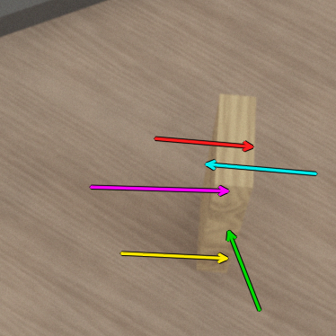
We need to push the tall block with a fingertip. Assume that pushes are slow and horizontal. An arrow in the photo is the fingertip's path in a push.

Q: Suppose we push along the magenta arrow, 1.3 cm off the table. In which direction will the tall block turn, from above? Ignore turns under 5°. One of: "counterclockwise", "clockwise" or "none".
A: clockwise
